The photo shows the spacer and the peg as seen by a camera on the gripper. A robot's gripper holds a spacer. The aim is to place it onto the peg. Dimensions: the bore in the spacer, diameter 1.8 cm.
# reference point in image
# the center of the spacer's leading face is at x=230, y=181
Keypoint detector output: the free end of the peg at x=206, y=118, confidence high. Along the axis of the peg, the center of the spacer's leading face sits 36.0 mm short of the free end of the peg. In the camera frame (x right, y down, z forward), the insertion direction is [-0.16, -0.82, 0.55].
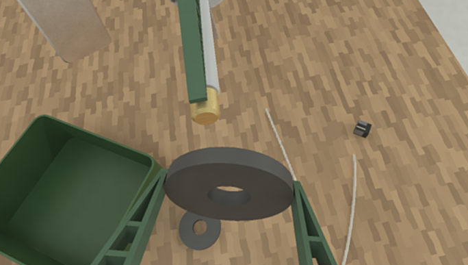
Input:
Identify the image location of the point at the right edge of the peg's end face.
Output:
x=217, y=117

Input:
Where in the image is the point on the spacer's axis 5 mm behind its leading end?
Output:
x=229, y=192

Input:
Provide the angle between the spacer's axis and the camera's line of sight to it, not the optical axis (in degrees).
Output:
63°

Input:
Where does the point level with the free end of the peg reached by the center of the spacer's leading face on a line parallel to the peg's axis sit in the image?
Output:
x=222, y=112

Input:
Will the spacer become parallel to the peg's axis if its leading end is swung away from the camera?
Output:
No

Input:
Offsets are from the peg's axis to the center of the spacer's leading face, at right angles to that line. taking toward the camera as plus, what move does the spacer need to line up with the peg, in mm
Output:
-4.2 mm

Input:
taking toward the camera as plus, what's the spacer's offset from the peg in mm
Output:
+4.2 mm

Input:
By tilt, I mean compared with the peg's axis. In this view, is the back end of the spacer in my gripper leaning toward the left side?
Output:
Yes

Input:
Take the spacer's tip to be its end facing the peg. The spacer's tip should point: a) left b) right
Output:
a
